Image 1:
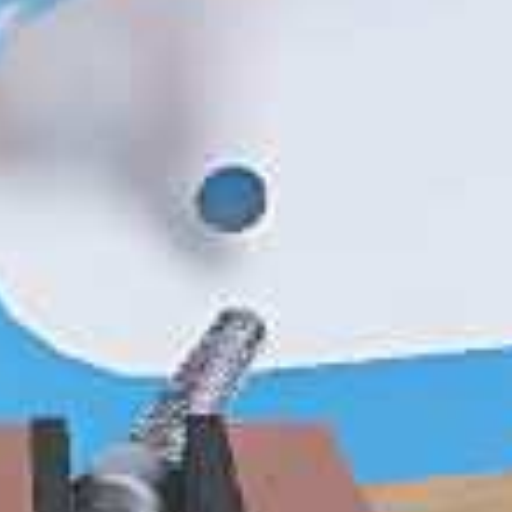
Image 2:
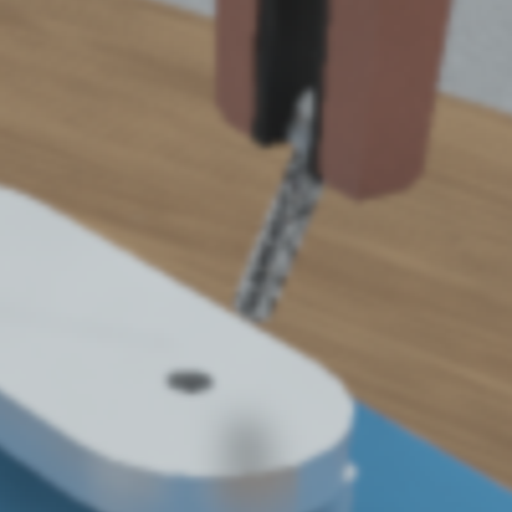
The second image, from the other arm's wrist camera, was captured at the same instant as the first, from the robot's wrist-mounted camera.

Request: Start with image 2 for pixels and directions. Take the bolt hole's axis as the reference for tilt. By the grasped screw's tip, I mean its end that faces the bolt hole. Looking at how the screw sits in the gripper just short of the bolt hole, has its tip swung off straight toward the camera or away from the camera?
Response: Its tip has swung 18° away from the camera.
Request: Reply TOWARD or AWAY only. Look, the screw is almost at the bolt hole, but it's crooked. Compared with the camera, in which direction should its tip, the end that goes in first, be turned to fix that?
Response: TOWARD
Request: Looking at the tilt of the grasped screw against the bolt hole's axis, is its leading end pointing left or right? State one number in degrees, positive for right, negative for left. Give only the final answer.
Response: -13
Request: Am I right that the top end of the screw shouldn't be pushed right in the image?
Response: Yes
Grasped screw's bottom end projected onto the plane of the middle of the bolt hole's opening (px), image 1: x=229, y=293
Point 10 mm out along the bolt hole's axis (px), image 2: x=195, y=288
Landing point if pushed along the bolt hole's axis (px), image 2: x=247, y=365
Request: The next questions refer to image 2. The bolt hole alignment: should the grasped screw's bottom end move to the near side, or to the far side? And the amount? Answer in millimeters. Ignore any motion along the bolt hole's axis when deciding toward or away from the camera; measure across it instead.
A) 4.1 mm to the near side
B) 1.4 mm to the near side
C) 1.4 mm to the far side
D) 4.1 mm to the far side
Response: A
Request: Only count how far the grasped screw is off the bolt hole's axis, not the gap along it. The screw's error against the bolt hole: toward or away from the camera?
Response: Away
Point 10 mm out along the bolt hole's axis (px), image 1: x=250, y=258
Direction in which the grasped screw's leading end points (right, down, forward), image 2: [-0.23, 0.63, 0.74]
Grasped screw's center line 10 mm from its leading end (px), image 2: x=281, y=235
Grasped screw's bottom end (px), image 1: x=239, y=332
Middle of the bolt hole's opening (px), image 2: x=189, y=381
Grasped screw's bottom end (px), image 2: x=252, y=308
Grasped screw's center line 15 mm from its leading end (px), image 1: x=172, y=434
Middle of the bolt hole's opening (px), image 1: x=232, y=199
